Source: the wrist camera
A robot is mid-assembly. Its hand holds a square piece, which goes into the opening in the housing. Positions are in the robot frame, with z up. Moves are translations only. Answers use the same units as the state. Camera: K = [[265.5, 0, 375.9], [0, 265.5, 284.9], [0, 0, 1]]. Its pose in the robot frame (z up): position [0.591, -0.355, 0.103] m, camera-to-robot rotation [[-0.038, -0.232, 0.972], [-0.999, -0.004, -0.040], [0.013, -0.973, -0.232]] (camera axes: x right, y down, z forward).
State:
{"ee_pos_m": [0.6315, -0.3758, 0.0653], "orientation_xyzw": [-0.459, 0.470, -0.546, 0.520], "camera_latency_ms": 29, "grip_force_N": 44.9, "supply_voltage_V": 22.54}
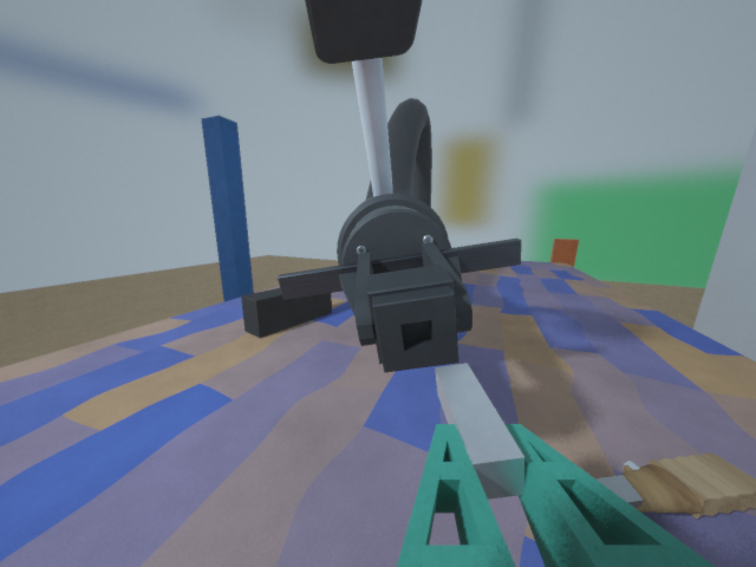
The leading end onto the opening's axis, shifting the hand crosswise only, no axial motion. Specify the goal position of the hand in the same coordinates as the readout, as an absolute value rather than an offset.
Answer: [0.6313, -0.3694, 0.0689]
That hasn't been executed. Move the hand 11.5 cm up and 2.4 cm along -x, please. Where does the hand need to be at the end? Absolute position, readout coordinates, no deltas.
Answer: [0.6075, -0.3758, 0.1803]
